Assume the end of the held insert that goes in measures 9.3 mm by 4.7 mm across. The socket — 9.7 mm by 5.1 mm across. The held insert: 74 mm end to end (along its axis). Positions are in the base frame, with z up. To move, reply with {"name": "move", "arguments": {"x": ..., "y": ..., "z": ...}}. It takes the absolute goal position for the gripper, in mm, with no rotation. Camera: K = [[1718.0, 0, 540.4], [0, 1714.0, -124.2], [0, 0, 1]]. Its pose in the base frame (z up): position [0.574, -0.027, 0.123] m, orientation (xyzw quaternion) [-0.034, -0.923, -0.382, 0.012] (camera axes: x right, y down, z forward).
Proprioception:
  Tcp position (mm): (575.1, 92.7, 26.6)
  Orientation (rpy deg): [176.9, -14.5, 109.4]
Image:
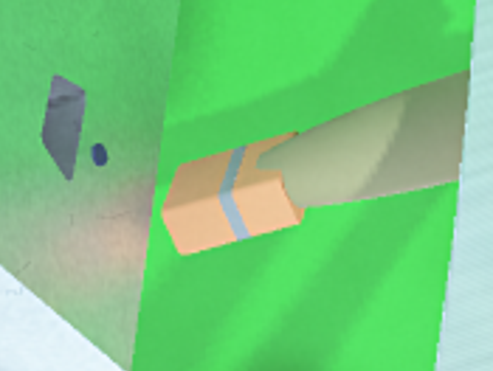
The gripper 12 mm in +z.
{"name": "move", "arguments": {"x": 575.1, "y": 92.7, "z": 38.6}}
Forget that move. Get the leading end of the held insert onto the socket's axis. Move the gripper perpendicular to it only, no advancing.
{"name": "move", "arguments": {"x": 580.6, "y": 76.4, "z": 28.3}}
